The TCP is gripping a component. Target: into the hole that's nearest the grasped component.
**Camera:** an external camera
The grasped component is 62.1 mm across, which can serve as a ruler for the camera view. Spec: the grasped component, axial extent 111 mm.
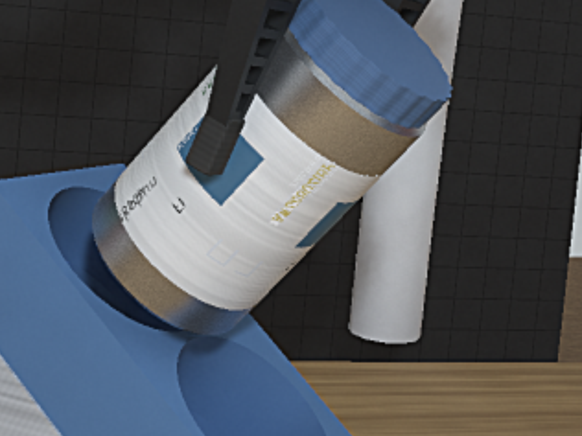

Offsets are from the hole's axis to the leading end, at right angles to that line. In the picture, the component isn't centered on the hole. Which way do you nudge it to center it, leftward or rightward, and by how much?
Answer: Leftward, 11 mm

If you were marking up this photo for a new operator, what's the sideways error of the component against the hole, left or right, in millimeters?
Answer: Right, 11 mm

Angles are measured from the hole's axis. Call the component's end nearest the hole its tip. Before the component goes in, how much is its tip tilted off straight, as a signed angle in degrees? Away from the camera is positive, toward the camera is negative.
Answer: +2°

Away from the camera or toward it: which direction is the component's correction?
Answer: Away from the camera.

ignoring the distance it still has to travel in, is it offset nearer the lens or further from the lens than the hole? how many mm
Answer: nearer the lens, 8 mm

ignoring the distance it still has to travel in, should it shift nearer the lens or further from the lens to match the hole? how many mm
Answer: further from the lens, 8 mm
